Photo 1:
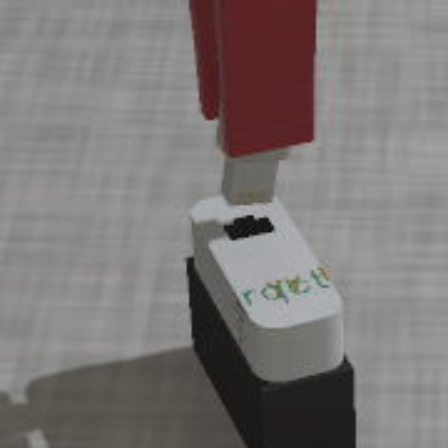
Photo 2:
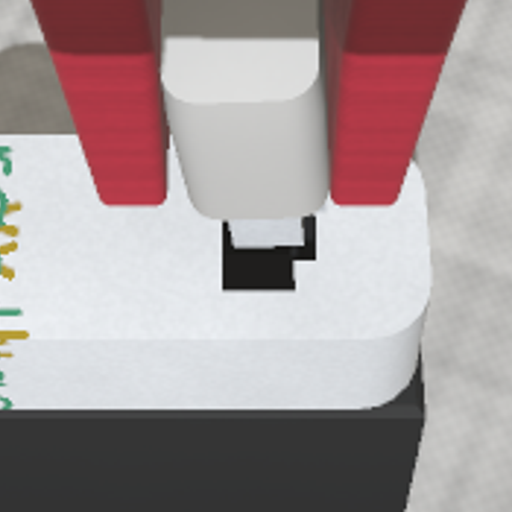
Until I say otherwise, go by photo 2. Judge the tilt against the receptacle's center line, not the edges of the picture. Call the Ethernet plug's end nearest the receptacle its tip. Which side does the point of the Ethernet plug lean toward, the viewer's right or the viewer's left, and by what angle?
The viewer's right, 3.8°
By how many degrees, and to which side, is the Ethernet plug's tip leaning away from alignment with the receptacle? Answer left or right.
3.8 degrees, right
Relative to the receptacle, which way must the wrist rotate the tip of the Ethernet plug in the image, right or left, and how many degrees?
Left, 3.8 degrees
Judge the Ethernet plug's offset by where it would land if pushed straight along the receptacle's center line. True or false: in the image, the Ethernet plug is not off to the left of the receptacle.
True
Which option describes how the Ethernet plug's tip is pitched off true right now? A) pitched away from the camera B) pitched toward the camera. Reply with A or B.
A
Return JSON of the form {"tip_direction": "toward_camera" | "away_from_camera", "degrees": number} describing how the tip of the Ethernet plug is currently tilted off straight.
{"tip_direction": "away_from_camera", "degrees": 9.1}
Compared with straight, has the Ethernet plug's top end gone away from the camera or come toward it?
Toward
